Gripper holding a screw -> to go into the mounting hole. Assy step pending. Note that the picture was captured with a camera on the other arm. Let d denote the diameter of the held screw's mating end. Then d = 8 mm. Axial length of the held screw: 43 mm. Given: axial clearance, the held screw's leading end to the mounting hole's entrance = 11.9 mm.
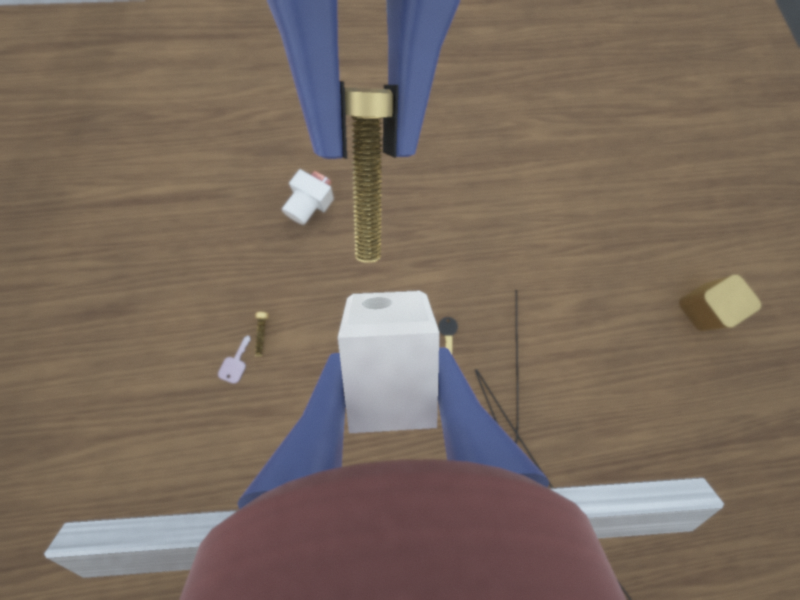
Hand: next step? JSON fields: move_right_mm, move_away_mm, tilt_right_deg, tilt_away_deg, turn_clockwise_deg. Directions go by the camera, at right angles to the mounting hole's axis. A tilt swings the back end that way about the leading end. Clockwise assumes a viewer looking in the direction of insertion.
{"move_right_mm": 1.9, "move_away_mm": -8.0, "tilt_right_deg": -3, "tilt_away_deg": 9, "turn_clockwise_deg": 0}

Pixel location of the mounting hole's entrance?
(377, 302)

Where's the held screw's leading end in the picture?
(368, 257)

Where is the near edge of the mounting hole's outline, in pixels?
(377, 309)

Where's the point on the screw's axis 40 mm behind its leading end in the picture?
(366, 105)

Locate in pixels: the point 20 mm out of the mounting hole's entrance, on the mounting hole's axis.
(373, 236)

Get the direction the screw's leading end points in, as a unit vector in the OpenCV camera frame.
[-0.04, 0.85, 0.53]

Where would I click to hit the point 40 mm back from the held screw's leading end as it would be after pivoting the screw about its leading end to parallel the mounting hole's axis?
(357, 106)

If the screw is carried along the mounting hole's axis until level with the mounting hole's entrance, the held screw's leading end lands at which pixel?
(370, 293)
